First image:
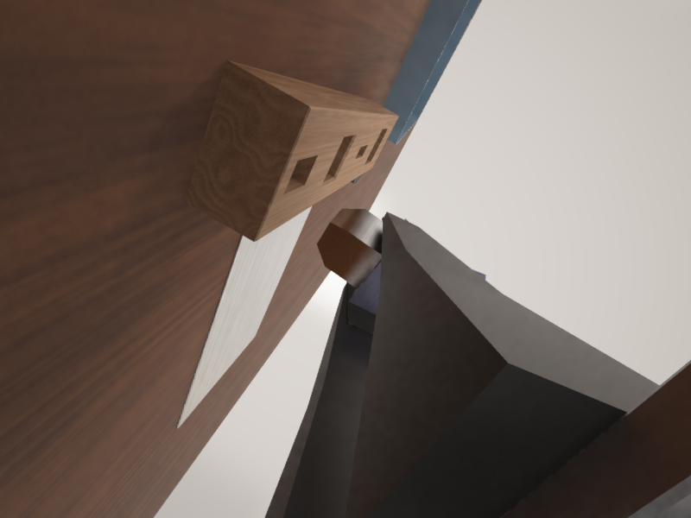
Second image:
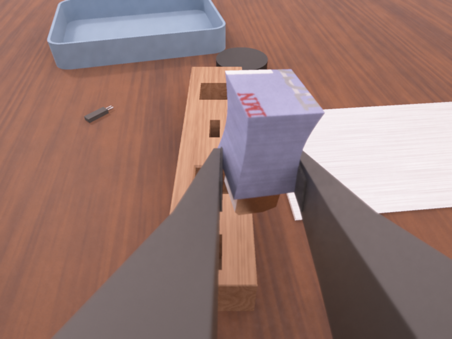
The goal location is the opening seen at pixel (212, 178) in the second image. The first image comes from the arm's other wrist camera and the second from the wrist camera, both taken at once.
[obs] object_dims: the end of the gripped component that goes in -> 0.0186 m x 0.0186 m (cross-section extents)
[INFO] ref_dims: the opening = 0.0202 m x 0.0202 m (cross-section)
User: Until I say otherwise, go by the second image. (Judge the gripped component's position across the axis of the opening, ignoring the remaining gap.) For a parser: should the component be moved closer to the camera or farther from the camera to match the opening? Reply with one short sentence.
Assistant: It should be moved farther from the camera.

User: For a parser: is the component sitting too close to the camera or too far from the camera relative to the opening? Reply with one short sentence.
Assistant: It is too close to the camera.

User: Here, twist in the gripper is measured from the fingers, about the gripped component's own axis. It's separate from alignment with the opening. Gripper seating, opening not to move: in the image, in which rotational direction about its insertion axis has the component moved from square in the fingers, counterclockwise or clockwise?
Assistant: Counterclockwise

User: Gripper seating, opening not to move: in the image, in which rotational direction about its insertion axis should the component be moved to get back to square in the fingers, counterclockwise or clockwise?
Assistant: Clockwise

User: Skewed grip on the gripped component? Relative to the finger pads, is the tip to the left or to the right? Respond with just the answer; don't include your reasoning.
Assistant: Left

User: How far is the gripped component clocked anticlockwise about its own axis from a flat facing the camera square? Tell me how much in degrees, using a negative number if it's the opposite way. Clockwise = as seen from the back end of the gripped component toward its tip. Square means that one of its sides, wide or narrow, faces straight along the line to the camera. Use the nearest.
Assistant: +26

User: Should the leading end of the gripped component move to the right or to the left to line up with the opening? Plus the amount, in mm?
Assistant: Left, 17.3 mm

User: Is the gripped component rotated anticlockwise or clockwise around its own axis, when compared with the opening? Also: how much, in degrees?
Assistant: Anticlockwise, 14°
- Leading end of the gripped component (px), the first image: [329, 226]
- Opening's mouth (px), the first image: [339, 160]
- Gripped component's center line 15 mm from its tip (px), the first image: [362, 249]
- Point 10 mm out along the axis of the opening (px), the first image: [360, 171]
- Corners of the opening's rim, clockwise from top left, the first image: [344, 138], [355, 136], [335, 178], [322, 184]
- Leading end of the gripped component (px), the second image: [247, 204]
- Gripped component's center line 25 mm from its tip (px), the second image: [256, 163]
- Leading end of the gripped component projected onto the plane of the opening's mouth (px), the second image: [246, 221]
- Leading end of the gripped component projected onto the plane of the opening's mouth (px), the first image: [299, 209]

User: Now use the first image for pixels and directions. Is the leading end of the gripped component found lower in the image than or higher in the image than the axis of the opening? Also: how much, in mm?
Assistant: Lower, 24.3 mm

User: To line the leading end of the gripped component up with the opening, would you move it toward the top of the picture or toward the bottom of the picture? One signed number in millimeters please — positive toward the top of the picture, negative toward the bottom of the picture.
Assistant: +24.3
